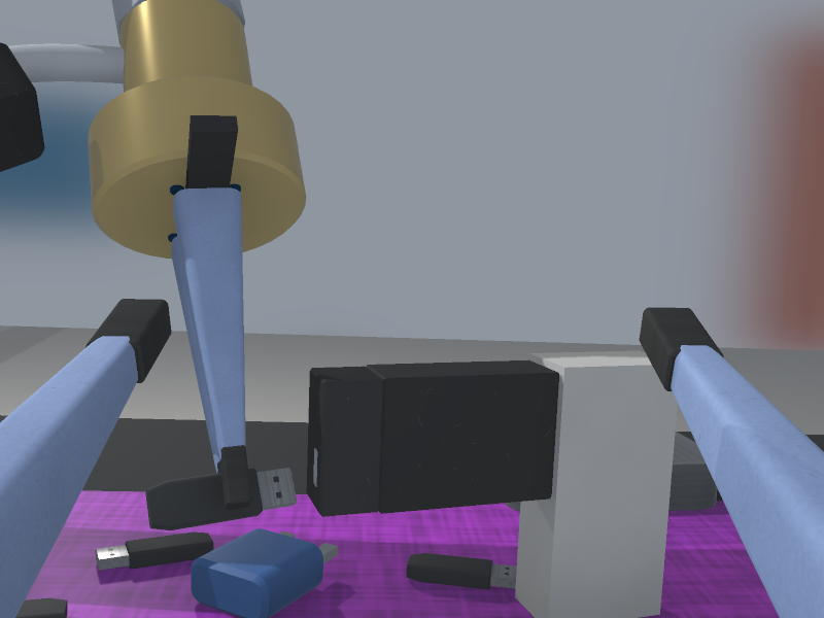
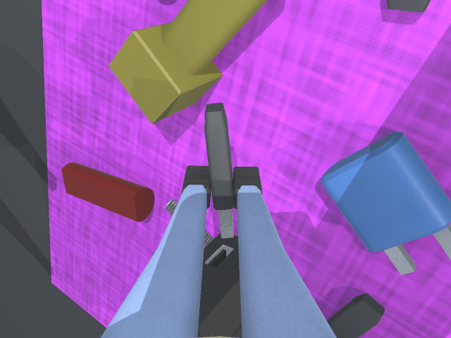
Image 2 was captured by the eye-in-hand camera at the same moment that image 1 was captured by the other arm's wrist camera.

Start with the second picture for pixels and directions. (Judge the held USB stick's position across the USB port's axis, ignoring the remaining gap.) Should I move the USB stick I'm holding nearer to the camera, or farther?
I should move it nearer.
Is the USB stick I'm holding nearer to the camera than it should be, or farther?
It's farther than it should be.
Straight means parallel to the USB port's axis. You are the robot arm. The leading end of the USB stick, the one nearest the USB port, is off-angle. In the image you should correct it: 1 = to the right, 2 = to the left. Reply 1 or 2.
2
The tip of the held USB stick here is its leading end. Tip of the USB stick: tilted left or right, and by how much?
Right by 4.6°
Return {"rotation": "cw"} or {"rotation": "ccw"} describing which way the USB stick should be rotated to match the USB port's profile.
{"rotation": "cw"}
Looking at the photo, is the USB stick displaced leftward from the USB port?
No
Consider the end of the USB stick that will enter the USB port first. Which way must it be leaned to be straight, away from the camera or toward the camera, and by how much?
Away from the camera, 5.7°
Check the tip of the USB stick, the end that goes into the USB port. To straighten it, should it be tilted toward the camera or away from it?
Away from it
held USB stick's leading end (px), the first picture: [292, 486]
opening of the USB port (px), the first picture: [315, 467]
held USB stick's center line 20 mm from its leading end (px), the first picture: [233, 495]
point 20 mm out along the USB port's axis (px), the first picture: [255, 471]
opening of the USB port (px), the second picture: [219, 255]
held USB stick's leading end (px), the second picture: [227, 229]
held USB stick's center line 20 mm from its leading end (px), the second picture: [222, 180]
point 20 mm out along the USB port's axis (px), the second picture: [218, 209]
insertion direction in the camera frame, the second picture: [0.01, 0.88, 0.47]
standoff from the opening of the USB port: 8 mm
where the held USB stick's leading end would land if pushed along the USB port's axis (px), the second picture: [227, 246]
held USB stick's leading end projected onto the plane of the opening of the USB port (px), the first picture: [315, 484]
